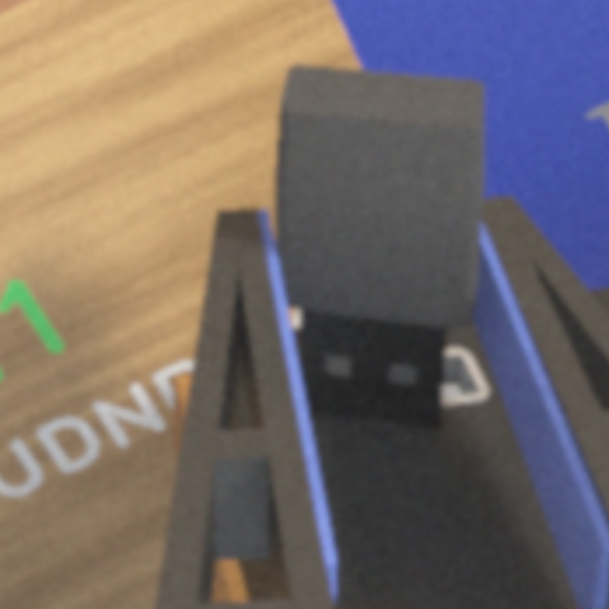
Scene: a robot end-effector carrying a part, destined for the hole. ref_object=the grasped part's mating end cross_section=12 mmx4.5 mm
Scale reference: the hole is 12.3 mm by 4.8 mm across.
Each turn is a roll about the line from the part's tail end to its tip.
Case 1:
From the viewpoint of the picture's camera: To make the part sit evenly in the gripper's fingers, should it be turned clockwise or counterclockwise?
counterclockwise

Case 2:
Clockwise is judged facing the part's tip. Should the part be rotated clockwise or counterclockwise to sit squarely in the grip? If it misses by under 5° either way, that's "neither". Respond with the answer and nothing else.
clockwise
